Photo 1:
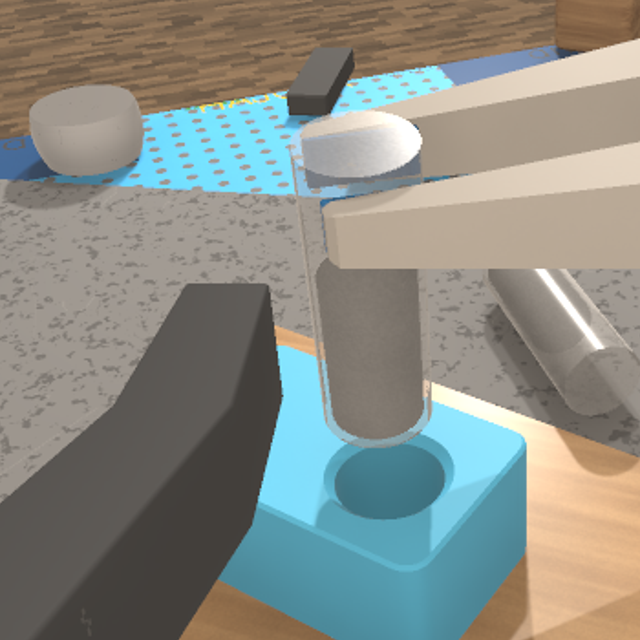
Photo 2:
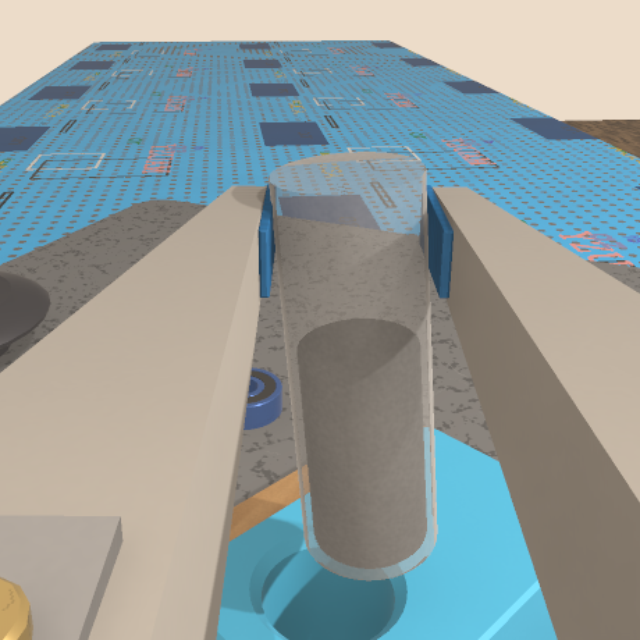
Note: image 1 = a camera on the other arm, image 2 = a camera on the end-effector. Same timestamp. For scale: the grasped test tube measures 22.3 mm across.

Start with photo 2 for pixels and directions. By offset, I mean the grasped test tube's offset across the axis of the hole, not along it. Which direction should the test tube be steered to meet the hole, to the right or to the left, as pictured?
It should be steered to the left.

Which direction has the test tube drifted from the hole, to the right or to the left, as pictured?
It has drifted to the right.

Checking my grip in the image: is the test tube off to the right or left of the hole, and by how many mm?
Right, 7 mm

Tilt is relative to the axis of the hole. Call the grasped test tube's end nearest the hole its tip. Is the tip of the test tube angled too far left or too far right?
Too far right

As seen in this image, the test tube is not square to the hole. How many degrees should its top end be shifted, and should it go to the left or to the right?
5 degrees, to the right

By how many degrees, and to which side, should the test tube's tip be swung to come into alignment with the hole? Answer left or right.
5 degrees, left
